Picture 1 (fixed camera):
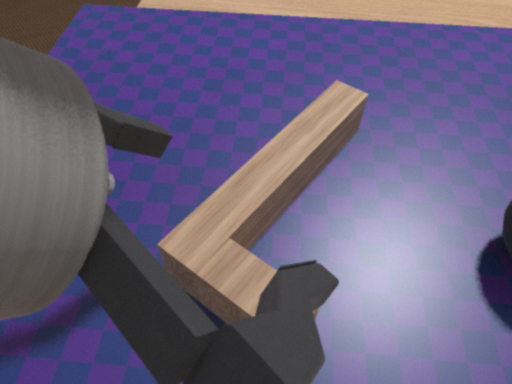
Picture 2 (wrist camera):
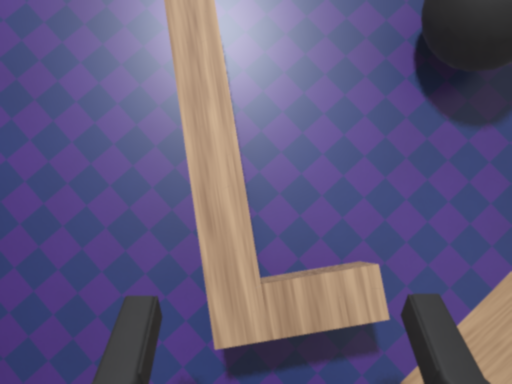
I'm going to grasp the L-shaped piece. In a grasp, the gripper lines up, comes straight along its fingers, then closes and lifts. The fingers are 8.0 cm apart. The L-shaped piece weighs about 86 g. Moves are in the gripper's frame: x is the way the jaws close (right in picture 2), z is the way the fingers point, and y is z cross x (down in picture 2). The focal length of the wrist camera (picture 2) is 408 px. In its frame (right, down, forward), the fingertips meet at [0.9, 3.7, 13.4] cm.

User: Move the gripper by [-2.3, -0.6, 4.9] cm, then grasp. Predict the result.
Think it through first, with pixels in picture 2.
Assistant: Open fingertips: [123, 198] and [317, 198]
Their height above the table: 3.6 cm
Way in: clear.
Between the pads: nothing. They close 0.1 cm short of it.
Answer: The fingers miss it, and close on air.
